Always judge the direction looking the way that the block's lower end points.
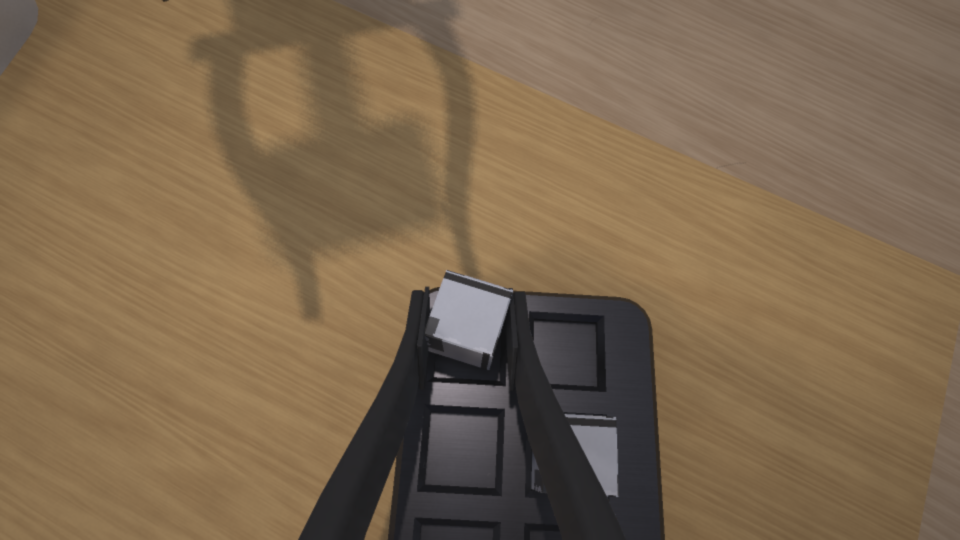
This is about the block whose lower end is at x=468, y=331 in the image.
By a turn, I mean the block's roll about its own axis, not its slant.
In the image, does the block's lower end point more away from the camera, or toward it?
away
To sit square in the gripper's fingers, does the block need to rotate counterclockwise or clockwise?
counterclockwise
